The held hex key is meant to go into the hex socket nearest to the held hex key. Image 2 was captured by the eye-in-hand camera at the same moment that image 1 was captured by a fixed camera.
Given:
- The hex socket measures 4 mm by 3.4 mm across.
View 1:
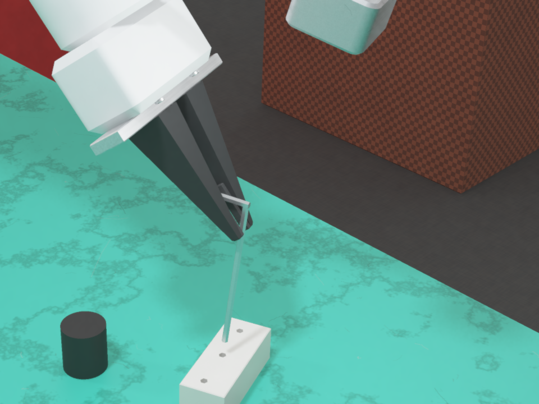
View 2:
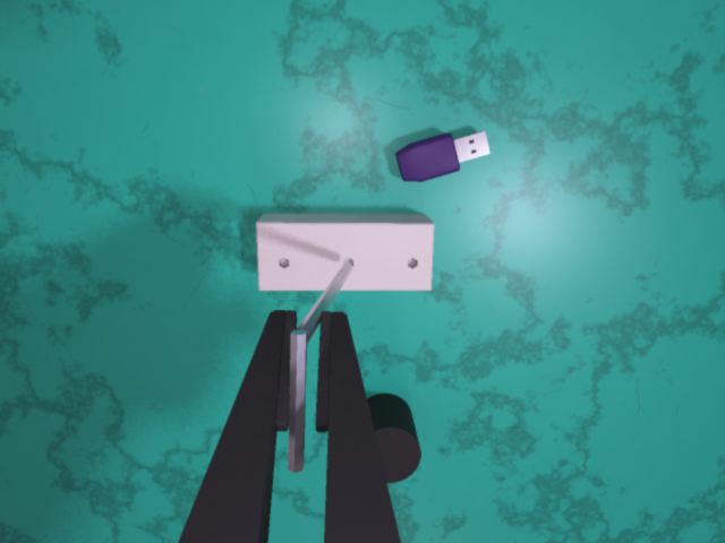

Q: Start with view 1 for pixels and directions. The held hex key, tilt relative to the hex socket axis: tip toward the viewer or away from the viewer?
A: Toward
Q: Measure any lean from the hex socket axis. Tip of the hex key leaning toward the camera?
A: Yes
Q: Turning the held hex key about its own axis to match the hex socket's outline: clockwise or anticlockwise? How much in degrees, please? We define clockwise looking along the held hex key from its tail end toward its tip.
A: Unclear from this view: probably between 15° clockwise and 13° anticlockwise. A closer look or another angle would help.
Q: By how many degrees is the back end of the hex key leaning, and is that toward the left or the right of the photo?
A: 6°, toward the right.
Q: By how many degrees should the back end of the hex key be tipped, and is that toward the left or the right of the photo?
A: 6°, toward the left.
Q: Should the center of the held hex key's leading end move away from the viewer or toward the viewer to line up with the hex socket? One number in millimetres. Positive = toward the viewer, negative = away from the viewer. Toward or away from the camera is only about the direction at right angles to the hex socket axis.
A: -0.1
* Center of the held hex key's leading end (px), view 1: [224, 341]
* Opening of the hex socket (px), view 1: [222, 354]
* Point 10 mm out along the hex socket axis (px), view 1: [222, 339]
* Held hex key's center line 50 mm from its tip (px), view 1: [238, 255]
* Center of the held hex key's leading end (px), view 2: [348, 267]
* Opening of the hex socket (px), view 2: [348, 263]
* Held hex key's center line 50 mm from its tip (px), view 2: [323, 304]
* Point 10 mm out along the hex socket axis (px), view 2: [349, 270]
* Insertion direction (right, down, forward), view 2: [-0.04, -0.26, 0.97]
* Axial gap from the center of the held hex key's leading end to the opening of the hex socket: 8.8 mm
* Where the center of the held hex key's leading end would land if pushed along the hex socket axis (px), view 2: [347, 260]
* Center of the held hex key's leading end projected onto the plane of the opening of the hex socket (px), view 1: [224, 355]
